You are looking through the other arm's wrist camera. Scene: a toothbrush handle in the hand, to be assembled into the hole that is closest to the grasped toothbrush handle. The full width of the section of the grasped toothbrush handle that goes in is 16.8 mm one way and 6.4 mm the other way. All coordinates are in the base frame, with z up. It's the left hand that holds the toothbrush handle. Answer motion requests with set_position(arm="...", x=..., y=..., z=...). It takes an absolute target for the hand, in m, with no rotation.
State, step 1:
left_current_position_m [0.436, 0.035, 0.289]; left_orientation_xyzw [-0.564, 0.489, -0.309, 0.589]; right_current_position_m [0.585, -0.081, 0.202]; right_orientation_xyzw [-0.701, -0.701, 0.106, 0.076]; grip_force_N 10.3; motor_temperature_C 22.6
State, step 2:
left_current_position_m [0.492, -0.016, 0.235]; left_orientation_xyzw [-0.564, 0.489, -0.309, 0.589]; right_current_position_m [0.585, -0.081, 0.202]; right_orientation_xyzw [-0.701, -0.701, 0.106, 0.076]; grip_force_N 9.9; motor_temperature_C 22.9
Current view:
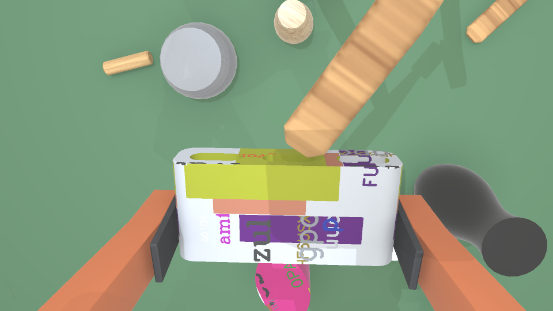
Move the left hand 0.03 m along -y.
set_position(arm="left", x=0.492, y=-0.046, z=0.235)
